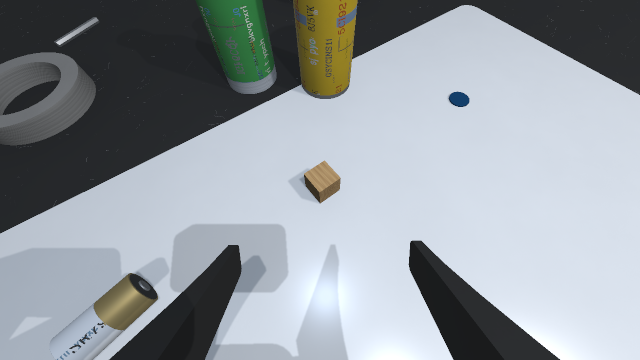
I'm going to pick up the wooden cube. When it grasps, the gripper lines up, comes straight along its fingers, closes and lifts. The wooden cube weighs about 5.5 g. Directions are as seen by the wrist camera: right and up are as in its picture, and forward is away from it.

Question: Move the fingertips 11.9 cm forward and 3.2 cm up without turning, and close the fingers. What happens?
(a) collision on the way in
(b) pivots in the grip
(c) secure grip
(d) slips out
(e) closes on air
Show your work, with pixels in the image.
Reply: Open fingertips: (284, 175) and (360, 173)
Their height above the table: 1.5 cm
Way in: clear.
The fingers overlap it by 1.4 cm from their tips.
Width at the pads: 2.8 cm
Once gripped, the pads press on it head-on.
Weight: about 5.5 g
Center of mass: (322, 182)
The pads can hold that.
Answer: c

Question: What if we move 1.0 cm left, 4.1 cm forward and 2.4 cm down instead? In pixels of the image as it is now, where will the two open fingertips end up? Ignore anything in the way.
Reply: (245, 280) and (363, 277)

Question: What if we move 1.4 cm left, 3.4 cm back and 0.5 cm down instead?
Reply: (138, 319) and (399, 313)

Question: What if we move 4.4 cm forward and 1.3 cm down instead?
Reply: (265, 257) and (381, 254)

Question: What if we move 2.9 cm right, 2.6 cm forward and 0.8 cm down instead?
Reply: (319, 257) and (452, 254)

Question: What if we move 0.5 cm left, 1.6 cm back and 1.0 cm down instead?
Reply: (207, 306) and (409, 301)

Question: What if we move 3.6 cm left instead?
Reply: (143, 257) and (311, 253)

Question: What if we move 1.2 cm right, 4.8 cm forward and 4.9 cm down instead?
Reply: (289, 321) and (402, 318)

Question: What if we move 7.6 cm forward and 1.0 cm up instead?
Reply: (275, 207) and (369, 205)
